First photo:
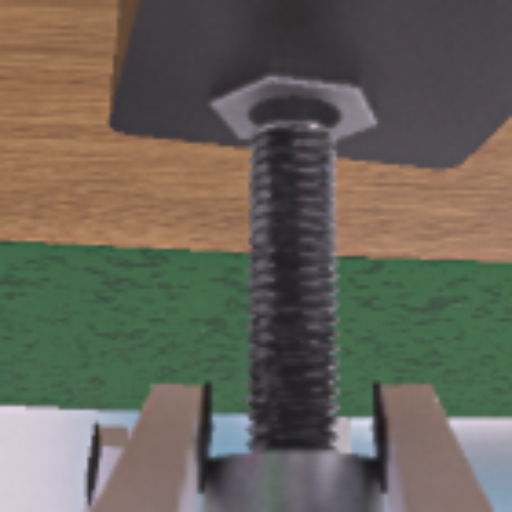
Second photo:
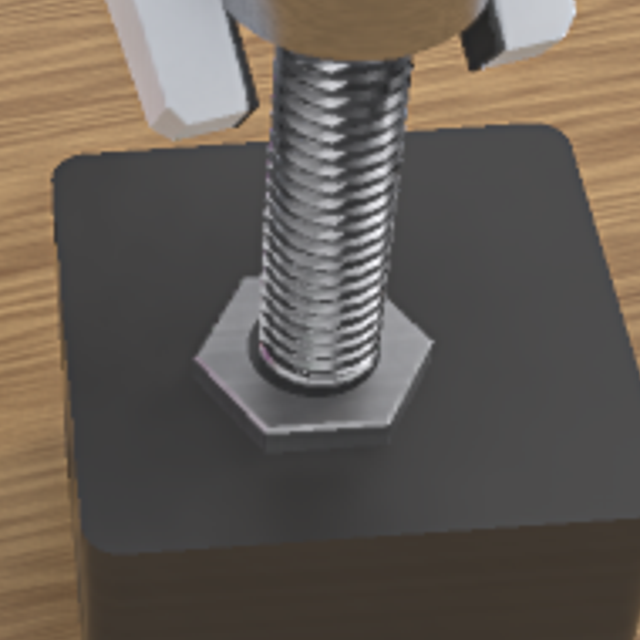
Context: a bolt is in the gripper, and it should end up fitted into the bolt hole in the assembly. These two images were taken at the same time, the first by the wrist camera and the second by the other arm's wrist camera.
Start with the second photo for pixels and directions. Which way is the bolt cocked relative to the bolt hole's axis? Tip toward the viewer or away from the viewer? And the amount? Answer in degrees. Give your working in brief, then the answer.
Tip at (318, 344)
30 mm back along its center line: (339, 108)
If it were straight, that would be at (335, 113)
The difference has a component of 5.2 px away from the viewer
At about 7.81 px/mm, that's 5.2 / 7.81 = 0.7 mm
Its tail end leans asin(0.7 / 30) = 1° that way, so its tip points toward the viewer
Answer: 1° toward
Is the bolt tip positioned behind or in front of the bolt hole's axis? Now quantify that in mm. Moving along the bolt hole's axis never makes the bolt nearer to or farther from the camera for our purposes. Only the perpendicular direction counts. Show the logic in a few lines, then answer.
The second photo: tip at (318, 344), bolt hole at (313, 347)
The first photo: tip at (292, 135), bolt hole at (294, 116)
Let g be the gap along the axis, d the offset away from the second photo's camera, and s the offset to the right in the second photo
s ≈ 0.4 mm
In the second photo it looks 0.3 mm out along the axis: 0.67 g + 0.74 d = 0.3
In the first photo it looks 2.6 mm out along the axis: 0.91 g - 0.37 d + 0.17 s = 2.6
Solving: g = 2.2 mm, d = -1.5 mm
Answer: 1.5 mm in front
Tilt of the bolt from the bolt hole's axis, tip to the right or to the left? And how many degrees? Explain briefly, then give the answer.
Tip at (318, 344)
30 mm back along its center line: (339, 108)
If it were straight, that would be at (335, 113)
The difference has a component of 3.4 px to the right
At about 11.6 px/mm, that's 3.4 / 11.6 = 0.3 mm
Its tail end leans asin(0.3 / 30) = 1° that way, so its tip points to the left
Answer: 1° left
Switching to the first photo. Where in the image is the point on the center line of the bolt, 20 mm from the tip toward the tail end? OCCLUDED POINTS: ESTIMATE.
(292, 275)
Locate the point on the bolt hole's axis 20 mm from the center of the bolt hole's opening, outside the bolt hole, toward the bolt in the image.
(292, 256)
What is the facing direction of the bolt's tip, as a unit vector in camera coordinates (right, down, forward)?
[0.00, -0.92, 0.40]
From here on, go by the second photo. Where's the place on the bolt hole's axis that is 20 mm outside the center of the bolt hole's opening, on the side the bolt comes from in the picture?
(324, 200)
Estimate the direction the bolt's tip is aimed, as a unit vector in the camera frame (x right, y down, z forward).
[0.03, 0.66, 0.75]
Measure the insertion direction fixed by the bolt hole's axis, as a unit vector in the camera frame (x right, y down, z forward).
[0.04, 0.65, 0.76]
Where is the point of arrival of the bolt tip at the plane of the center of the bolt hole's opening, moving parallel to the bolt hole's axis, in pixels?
(317, 359)
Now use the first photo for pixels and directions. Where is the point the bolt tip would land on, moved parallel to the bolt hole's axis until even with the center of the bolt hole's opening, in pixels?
(292, 120)
